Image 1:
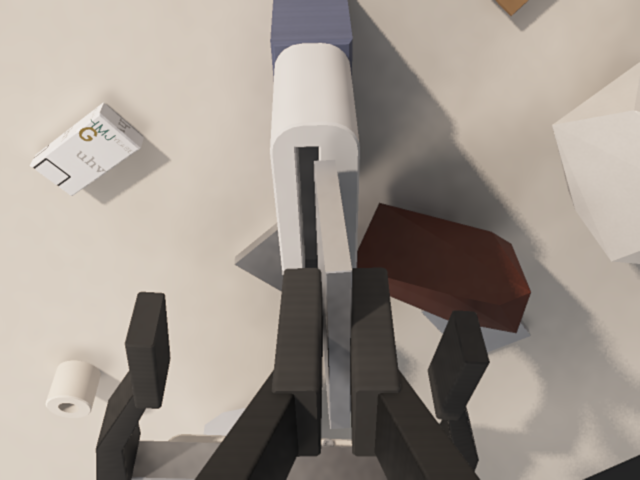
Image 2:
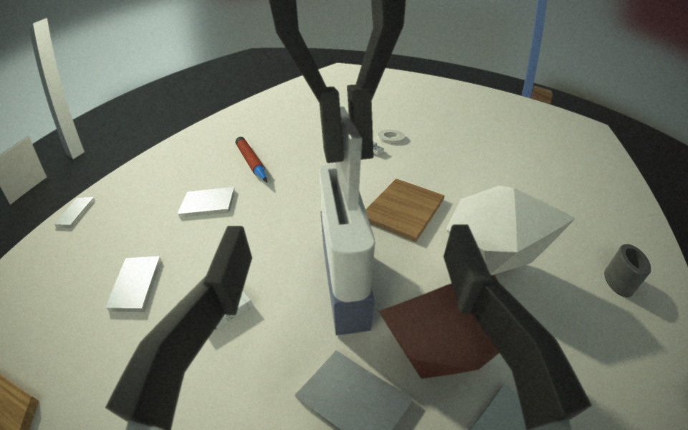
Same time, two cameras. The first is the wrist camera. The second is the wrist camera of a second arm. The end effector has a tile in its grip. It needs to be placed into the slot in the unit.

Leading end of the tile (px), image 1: (326, 246)
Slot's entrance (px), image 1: (311, 230)
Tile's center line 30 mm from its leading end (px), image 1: (337, 341)
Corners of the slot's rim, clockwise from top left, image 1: (295, 148), (318, 147), (323, 295), (305, 295)
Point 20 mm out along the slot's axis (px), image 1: (312, 291)
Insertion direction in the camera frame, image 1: [-0.03, -0.72, 0.70]
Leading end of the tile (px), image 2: (345, 183)
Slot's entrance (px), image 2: (338, 192)
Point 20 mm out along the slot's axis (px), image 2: (337, 160)
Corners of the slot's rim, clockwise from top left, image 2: (328, 169), (336, 168), (350, 223), (339, 224)
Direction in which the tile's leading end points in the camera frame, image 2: [-0.02, 0.82, 0.57]
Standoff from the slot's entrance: 0.006 m
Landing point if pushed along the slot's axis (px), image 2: (345, 192)
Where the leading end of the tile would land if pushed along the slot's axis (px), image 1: (326, 230)
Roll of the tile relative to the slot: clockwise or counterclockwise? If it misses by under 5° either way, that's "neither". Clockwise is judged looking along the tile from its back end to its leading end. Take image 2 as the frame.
neither
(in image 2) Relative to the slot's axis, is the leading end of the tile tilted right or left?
Left
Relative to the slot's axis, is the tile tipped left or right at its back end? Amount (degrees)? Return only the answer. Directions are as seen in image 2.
Right, 2°
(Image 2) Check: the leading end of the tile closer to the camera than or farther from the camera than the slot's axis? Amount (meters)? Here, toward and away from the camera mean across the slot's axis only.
0.000 m
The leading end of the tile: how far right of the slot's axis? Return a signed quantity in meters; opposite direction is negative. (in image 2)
0.004
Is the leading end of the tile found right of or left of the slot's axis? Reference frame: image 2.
Right
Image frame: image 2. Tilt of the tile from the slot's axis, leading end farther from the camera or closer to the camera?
Closer
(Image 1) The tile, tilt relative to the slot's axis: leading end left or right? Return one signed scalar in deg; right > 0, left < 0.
-2
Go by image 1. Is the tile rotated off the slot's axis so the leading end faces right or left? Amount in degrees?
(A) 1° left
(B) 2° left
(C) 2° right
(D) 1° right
B
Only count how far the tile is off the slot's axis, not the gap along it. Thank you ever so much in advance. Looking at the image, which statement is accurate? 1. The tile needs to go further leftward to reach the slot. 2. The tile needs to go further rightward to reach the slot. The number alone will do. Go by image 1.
1
